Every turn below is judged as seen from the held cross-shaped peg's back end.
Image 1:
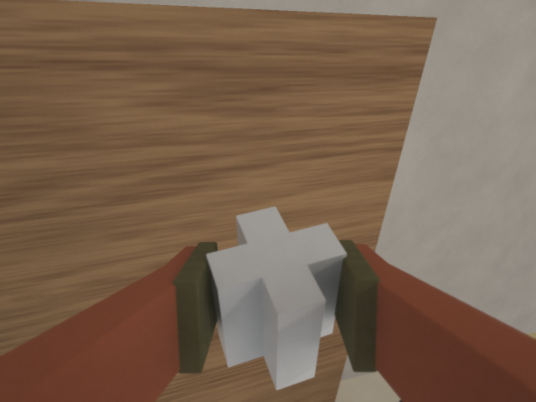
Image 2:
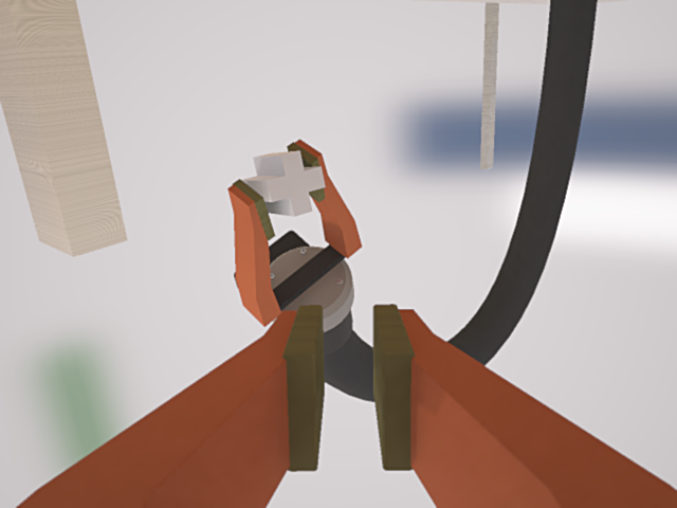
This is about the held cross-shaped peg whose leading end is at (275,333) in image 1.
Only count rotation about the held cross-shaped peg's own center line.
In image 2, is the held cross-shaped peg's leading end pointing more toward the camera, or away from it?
toward

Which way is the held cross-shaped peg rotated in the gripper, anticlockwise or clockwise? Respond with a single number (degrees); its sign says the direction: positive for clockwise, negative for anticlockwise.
-19

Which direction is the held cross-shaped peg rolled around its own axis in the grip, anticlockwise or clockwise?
anticlockwise
